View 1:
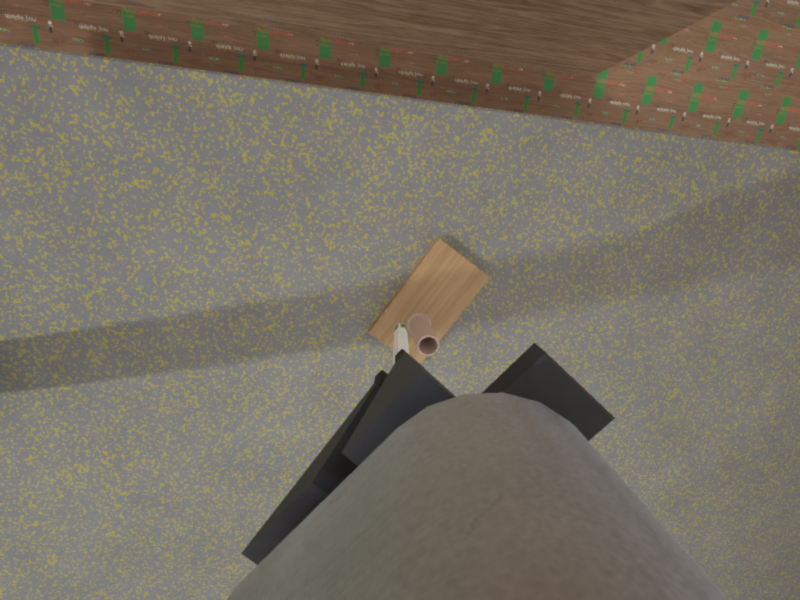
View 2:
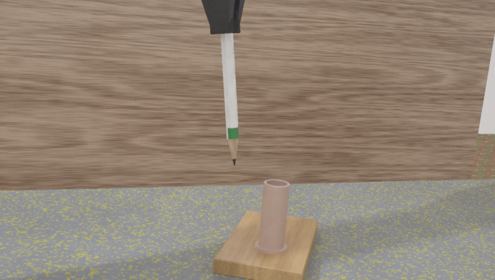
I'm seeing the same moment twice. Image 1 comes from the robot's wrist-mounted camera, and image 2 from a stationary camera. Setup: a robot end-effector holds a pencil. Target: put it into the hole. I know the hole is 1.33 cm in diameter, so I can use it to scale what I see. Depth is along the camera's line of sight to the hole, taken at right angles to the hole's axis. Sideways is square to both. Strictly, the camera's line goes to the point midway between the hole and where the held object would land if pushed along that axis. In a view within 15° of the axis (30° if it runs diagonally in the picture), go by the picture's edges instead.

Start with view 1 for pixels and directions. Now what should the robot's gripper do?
Tilt the pencil's rear end 4° right and 7° away from the camera, pivoting on its leading end. Shift the pencil 11.6 mm right and 27.2 mm away from the camera. Then slide it straight in.
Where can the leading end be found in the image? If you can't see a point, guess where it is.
(400, 321)
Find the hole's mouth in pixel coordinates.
(428, 345)
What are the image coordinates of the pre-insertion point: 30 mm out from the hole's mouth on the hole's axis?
(437, 365)
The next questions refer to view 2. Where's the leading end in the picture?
(234, 165)
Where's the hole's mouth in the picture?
(276, 182)
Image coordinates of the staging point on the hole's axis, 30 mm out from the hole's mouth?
(281, 136)
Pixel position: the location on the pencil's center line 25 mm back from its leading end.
(232, 126)
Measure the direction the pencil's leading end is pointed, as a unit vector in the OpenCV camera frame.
[0.05, 0.98, 0.17]
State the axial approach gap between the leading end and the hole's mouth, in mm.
6.4
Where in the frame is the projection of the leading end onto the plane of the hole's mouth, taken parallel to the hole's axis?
(233, 174)
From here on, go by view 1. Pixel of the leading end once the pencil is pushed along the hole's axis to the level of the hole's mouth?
(399, 318)
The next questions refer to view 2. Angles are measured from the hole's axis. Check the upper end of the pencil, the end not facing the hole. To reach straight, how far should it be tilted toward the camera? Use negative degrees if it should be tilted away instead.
2°
